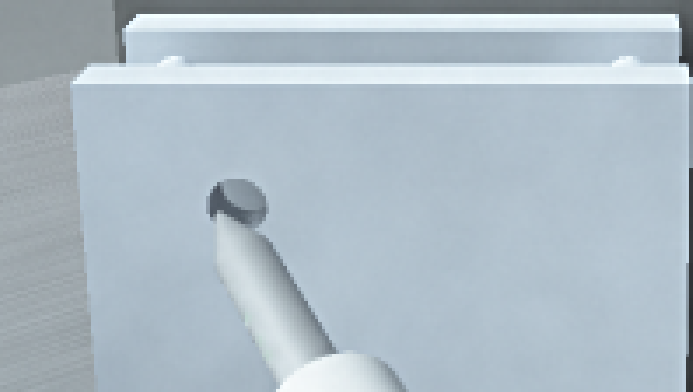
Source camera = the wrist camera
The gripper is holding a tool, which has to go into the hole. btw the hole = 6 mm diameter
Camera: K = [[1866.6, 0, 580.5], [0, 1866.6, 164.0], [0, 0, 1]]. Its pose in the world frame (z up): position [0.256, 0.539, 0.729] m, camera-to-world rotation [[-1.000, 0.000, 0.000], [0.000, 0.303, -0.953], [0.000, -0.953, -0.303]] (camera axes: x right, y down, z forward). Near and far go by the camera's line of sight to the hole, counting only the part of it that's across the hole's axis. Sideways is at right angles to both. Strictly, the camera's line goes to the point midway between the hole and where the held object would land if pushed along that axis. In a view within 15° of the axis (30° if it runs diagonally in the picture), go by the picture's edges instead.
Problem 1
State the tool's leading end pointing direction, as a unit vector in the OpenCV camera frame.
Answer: [-0.42, -0.45, 0.79]

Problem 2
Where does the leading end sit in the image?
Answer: (220,215)

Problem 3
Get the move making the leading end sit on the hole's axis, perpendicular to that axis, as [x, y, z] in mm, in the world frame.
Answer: [0.3, 0.0, -2.6]

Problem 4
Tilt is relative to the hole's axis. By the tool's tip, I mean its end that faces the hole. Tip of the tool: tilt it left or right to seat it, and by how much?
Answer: Right by 27°

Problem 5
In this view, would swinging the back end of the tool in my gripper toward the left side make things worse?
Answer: No

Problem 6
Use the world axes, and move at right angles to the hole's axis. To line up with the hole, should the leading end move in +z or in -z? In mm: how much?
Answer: -z, 2.6 mm

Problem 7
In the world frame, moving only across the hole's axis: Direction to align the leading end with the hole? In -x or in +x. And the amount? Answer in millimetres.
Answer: +x, 0.3 mm

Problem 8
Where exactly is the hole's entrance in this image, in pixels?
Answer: (237,206)

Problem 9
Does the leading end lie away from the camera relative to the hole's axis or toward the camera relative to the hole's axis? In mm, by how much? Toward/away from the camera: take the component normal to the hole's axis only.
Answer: Toward, 2.4 mm

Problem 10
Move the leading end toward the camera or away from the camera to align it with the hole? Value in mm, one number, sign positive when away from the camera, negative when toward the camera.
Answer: +2.4

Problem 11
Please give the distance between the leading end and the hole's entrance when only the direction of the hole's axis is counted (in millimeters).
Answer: 10.2 mm

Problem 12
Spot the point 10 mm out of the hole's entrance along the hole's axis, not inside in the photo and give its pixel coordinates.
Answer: (219,240)

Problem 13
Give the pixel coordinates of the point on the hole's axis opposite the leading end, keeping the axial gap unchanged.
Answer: (218,241)

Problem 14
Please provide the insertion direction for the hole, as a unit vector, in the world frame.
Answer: [0.00, -1.00, 0.00]

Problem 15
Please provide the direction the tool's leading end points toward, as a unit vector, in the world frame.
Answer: [0.42, -0.89, 0.19]

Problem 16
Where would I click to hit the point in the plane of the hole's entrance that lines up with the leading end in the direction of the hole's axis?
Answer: (238,181)
